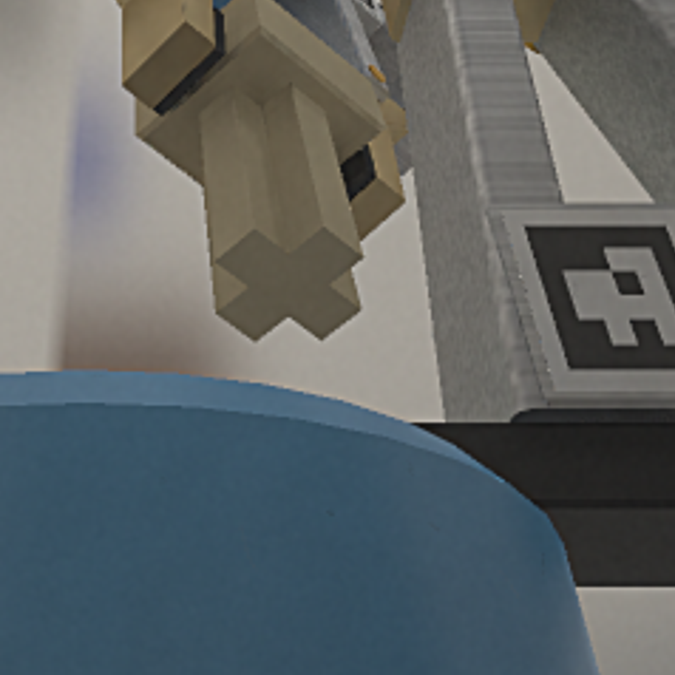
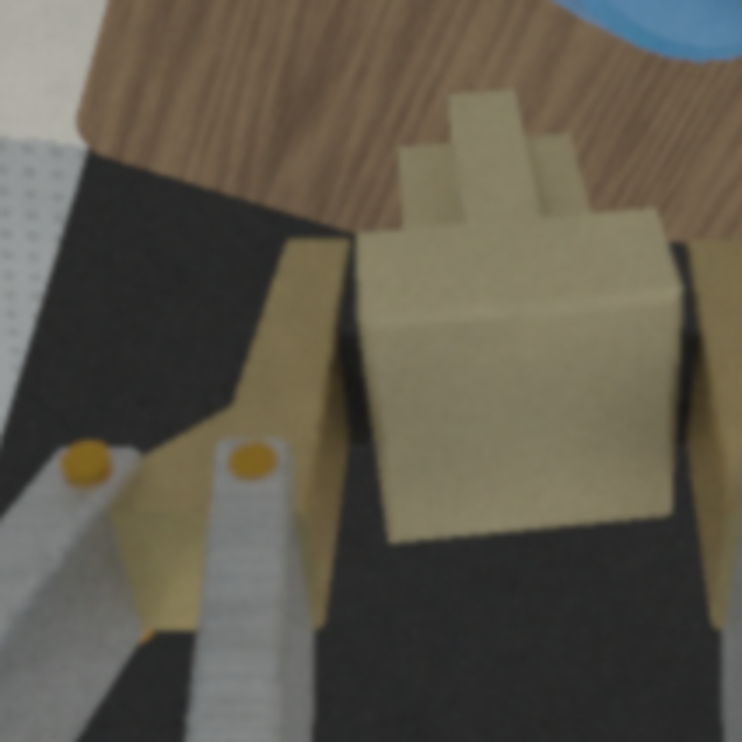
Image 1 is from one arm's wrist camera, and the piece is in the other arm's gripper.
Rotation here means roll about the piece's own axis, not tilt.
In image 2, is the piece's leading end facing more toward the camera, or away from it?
away
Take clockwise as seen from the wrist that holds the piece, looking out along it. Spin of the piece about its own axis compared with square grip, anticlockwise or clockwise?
anticlockwise
